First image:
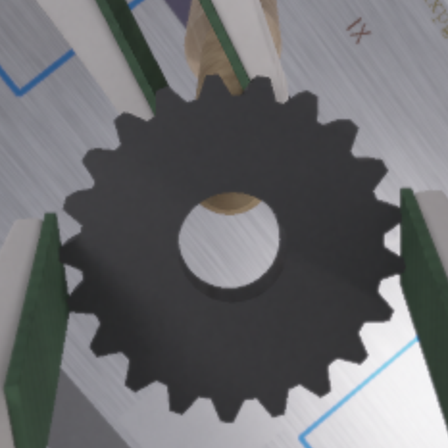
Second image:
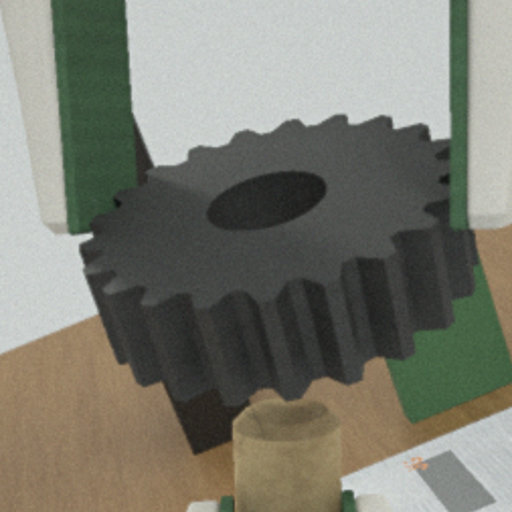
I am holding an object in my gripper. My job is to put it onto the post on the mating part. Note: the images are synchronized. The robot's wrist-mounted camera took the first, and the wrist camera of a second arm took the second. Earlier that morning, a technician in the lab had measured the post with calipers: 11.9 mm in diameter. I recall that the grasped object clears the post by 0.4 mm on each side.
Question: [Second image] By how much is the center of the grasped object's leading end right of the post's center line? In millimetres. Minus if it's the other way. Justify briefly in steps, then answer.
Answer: Leading end at (289, 291), post at (286, 410)
Gap along the axis ≈ 12.9 mm
Pushed straight on, it lands at (292, 404)
Its miss has a component of 6.8 px right
Scale that way ≈ 9.03 px/mm
Offset = 6.8 / 9.03 = 0.8 mm
Final answer: +0.8
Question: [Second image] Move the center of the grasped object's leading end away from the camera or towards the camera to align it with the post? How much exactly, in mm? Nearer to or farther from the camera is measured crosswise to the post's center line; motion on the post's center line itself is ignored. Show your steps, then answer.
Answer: The second image: leading end at (289, 291), post at (286, 410)
The first image: leading end at (229, 237), post at (228, 180)
Let g be the gap along the axis, d the offset away from the second image's camera, and s the offset to the right in the second image
s ≈ 0.8 mm
In the second image it looks 12.9 mm out along the axis: 0.95 g + 0.32 d = 12.9
In the first image it looks 7.2 mm out along the axis: 0.4 g + 0.82 d + 0.42 s = 7.2
Solving: g = 12.9 mm, d = 2.1 mm
Final answer: Towards, 2.1 mm
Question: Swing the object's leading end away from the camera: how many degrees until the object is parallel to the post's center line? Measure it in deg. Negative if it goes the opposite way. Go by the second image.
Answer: -18
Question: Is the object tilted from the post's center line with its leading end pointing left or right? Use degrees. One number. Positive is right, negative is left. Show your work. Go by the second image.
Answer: Leading end at (289, 291)
10 mm back along its center line: (268, 210)
If it were straight, that would be at (287, 199)
The difference has a component of 18.6 px left
At about 9.59 px/mm, that's 18.6 / 9.59 = 1.9 mm
Its back end leans asin(1.9 / 10) = 11° that way, so its leading end points right
Final answer: +11
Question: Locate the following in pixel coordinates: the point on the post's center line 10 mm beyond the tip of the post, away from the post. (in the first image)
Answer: (227, 211)
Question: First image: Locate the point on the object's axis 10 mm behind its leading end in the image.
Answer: (232, 246)
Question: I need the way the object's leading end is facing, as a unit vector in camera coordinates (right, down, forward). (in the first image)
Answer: [-0.01, 0.02, 1.00]
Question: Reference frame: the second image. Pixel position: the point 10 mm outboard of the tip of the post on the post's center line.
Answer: (283, 322)
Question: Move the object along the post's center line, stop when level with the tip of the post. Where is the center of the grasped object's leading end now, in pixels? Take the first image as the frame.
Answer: (230, 194)
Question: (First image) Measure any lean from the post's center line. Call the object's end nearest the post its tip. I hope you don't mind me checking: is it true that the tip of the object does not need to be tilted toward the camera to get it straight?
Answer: No
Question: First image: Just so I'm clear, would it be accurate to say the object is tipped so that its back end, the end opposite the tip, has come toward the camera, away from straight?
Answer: Yes
